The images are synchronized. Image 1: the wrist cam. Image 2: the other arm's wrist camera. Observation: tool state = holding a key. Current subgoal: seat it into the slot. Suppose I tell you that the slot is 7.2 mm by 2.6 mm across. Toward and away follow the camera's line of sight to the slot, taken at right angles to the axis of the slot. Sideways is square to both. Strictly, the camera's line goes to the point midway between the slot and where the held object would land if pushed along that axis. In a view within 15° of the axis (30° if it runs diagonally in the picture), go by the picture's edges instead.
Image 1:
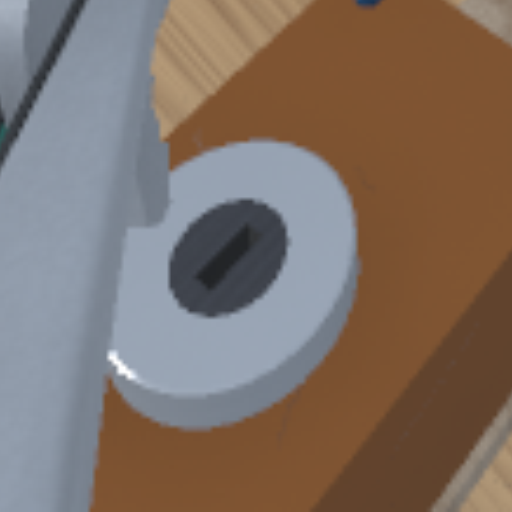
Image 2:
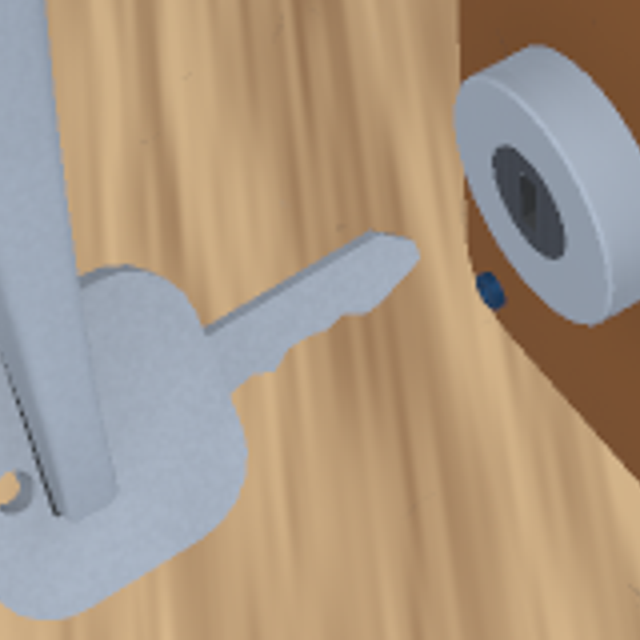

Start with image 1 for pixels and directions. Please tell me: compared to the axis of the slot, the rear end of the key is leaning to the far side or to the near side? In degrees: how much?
2.4 deg to the far side

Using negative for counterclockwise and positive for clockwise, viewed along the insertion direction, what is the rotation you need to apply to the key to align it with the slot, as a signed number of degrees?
+30.6°

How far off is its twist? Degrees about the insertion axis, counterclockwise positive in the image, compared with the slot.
+30.6
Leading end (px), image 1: (156, 212)
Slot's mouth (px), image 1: (228, 256)
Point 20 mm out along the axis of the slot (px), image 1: (212, 152)
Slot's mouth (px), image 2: (528, 202)
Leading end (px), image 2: (412, 247)
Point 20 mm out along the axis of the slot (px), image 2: (360, 294)
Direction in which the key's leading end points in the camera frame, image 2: [0.79, -0.42, 0.45]
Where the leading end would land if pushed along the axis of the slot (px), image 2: (541, 177)
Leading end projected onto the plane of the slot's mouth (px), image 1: (172, 289)

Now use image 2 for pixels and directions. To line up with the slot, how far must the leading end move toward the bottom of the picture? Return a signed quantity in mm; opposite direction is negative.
1.6

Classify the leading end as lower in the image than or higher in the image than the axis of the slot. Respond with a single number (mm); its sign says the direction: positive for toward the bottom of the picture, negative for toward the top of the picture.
-1.6

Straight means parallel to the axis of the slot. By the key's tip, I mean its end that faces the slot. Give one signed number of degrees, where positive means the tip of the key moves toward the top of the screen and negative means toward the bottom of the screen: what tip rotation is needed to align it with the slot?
-2.2

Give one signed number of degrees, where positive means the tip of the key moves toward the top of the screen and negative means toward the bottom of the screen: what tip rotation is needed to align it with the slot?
-2.2
